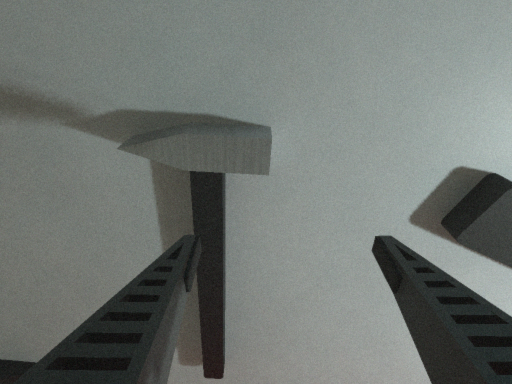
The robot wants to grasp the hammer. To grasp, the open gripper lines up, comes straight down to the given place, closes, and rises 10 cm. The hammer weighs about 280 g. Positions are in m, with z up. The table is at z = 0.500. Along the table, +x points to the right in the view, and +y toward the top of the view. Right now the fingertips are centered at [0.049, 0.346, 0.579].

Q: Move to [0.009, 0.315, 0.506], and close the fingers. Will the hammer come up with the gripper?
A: Yes.

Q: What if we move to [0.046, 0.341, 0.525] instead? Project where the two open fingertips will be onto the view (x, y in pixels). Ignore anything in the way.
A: [214, 187] and [331, 187]
